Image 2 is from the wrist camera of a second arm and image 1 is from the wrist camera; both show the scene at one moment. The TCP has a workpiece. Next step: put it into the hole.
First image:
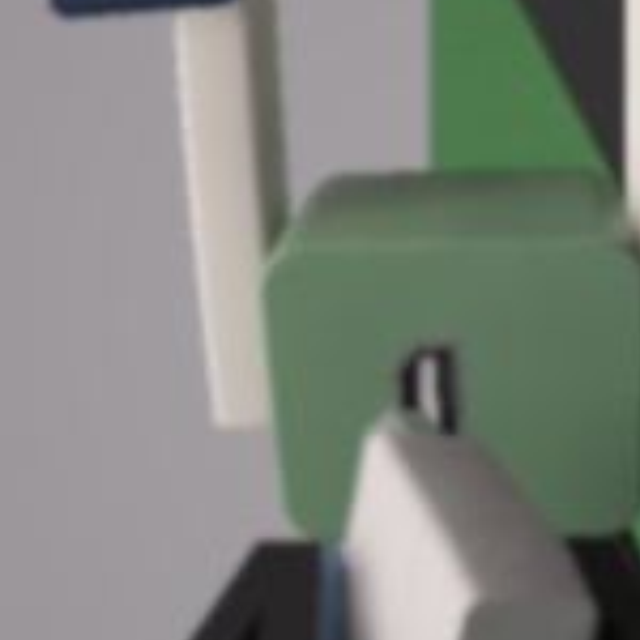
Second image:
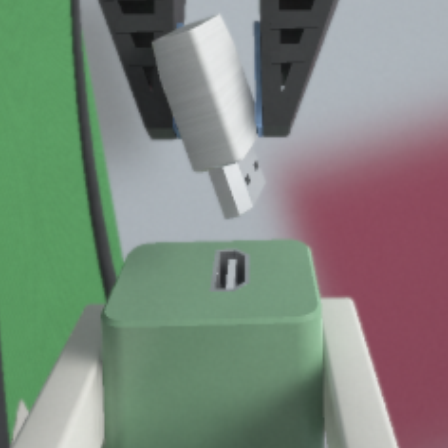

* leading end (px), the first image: (381, 488)
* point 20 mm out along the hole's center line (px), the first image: (416, 533)
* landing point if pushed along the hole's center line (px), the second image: (249, 267)
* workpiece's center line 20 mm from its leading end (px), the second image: (209, 90)
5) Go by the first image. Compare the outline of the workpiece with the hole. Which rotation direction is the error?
Clockwise
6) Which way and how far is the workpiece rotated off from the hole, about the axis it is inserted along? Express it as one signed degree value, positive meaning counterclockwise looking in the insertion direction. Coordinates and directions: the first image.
-14.3°
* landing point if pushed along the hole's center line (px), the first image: (392, 425)
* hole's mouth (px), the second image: (231, 268)
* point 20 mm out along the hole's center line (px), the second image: (228, 154)
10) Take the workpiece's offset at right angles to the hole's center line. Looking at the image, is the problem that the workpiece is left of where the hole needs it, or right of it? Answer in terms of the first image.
It's left of it.
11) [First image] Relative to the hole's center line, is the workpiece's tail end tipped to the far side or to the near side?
near side
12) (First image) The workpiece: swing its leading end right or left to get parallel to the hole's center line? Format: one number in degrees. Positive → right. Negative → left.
17.2
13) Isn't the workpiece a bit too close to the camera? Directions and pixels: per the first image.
No
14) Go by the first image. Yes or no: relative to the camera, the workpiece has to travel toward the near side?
Yes
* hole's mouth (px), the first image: (429, 422)
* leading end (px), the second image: (248, 198)
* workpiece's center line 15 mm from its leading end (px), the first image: (430, 579)
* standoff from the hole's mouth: 12 mm
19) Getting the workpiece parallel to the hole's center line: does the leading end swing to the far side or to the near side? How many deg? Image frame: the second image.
near side, 0.5 degrees
